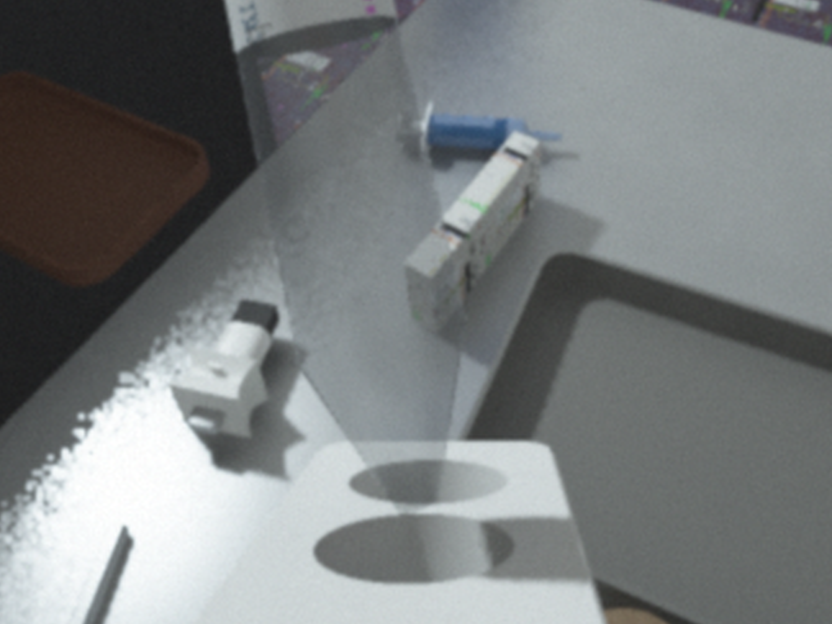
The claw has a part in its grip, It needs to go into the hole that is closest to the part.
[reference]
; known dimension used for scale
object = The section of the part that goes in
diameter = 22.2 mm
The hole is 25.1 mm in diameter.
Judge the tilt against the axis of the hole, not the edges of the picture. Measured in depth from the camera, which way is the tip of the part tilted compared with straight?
Away from the camera
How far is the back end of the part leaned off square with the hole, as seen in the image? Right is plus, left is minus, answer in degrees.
-14°
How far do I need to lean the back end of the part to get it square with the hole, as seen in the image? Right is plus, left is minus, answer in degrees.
14°
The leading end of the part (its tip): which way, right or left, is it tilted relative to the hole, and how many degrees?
Right, 14°
